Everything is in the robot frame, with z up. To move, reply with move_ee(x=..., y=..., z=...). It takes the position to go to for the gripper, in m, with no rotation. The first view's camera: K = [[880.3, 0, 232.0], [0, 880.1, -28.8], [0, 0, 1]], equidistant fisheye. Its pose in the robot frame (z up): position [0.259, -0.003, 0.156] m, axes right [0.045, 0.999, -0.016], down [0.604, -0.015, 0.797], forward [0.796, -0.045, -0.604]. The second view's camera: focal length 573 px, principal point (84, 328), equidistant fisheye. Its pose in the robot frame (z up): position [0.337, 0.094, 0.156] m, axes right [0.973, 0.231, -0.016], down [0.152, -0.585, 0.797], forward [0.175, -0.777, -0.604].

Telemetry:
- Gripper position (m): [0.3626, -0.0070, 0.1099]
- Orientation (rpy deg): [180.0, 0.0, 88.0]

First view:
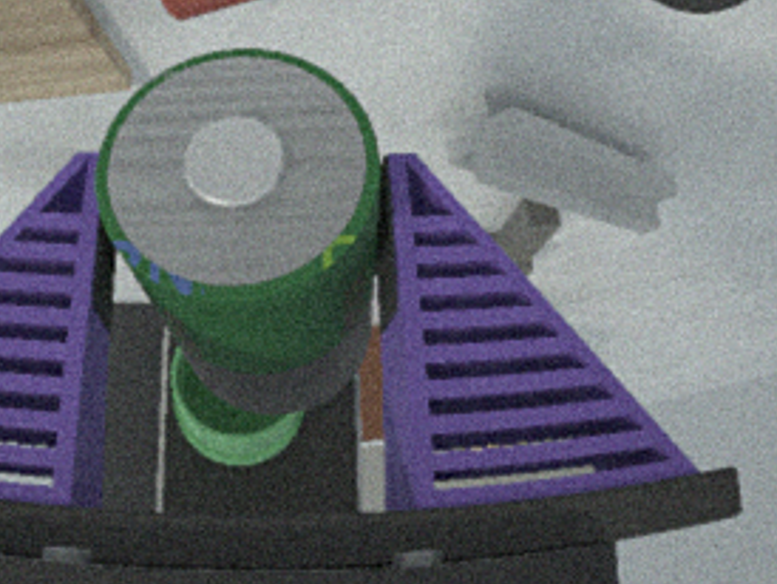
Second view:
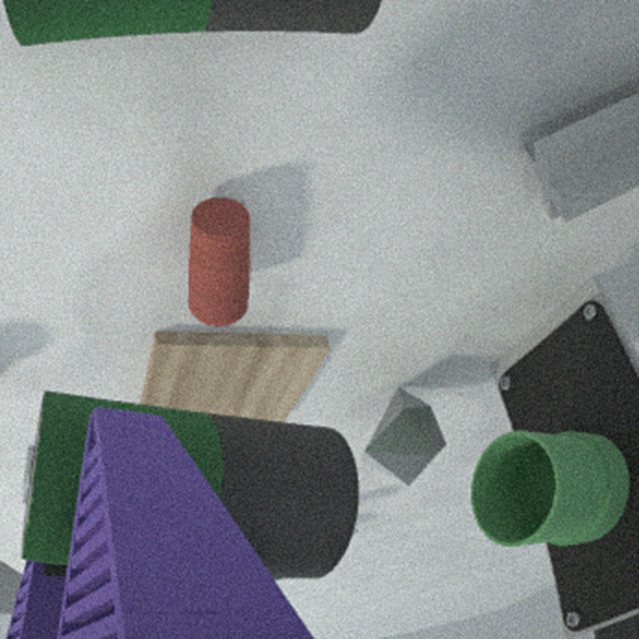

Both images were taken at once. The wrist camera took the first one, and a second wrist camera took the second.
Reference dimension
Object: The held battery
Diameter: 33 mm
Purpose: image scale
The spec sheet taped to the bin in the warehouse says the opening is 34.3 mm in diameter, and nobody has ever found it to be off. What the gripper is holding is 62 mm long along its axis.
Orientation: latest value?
[180.0, 0.0, 88.0]
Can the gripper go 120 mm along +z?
move_ee(x=0.3626, y=-0.0070, z=0.2299)
